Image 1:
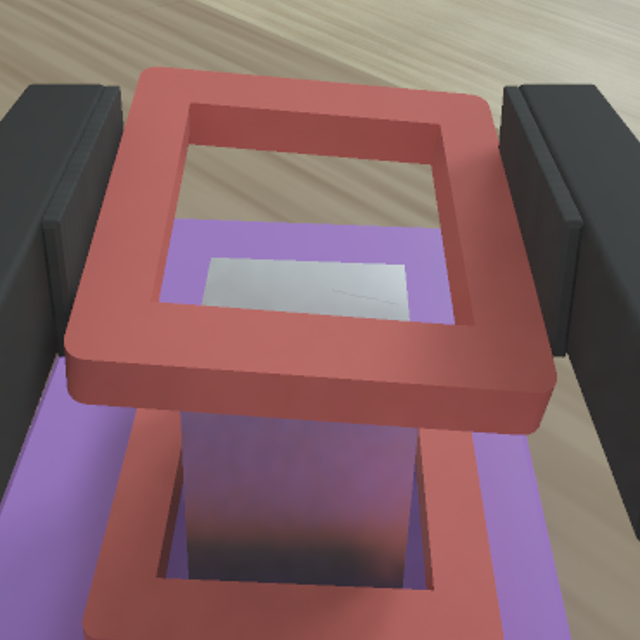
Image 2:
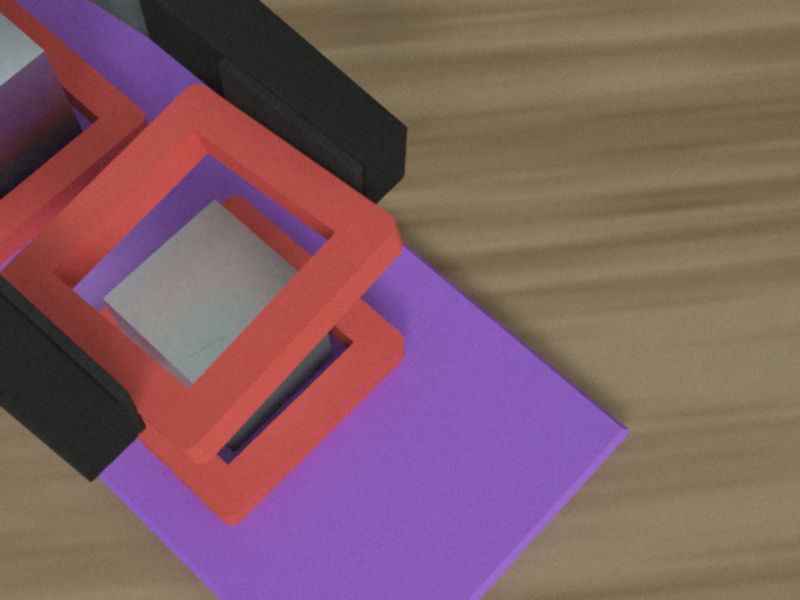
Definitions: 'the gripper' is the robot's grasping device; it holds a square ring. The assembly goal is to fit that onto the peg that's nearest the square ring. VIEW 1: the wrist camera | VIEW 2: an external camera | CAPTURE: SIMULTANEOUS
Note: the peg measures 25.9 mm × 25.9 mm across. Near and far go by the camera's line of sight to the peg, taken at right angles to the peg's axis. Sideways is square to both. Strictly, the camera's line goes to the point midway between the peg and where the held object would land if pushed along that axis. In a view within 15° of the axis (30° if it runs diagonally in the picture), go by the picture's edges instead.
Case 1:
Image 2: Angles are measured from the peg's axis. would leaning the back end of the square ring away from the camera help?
no
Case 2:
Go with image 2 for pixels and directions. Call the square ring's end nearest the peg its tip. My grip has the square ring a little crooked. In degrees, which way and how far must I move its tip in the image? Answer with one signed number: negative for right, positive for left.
8°
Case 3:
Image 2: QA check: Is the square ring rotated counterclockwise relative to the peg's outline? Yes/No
Yes
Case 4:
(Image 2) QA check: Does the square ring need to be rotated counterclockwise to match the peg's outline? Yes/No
No
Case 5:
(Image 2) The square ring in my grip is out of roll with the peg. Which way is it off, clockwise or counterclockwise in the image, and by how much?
Counterclockwise, by 2°.
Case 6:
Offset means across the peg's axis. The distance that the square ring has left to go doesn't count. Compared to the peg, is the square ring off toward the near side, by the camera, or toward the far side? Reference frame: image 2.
Toward the near side, 2 mm.
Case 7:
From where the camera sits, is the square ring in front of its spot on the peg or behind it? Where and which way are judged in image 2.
in front
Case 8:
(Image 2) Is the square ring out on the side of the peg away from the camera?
No
